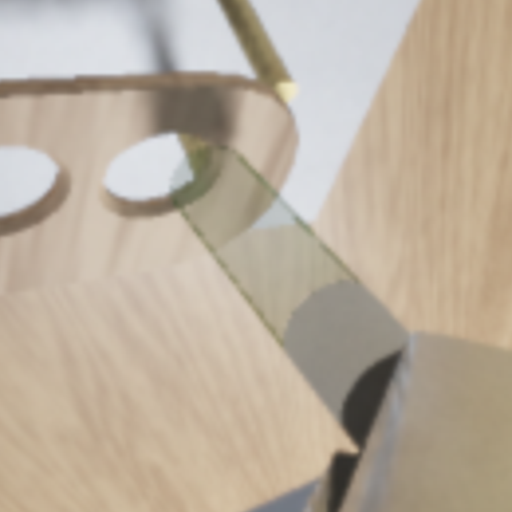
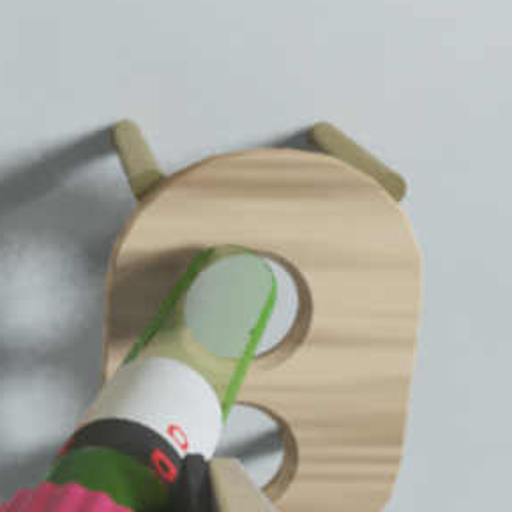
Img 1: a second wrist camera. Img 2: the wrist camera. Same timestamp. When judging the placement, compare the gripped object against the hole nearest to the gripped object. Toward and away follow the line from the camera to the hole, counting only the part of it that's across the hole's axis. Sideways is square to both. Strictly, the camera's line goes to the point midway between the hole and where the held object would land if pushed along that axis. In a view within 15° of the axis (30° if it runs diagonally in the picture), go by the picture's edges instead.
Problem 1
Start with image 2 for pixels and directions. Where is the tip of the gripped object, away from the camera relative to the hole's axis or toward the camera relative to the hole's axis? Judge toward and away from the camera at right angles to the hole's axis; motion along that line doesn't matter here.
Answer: toward
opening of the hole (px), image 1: [161, 177]
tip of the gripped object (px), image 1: [207, 179]
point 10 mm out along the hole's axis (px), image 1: [183, 230]
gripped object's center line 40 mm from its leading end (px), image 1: [338, 334]
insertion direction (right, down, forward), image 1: [-0.43, -0.73, 0.53]
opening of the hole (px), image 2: [244, 313]
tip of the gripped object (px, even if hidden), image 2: [231, 286]
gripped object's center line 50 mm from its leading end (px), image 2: [128, 471]
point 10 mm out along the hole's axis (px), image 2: [260, 343]
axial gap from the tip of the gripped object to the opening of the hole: 3.5 mm
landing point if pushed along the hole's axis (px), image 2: [226, 276]
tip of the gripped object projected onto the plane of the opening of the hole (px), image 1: [200, 161]
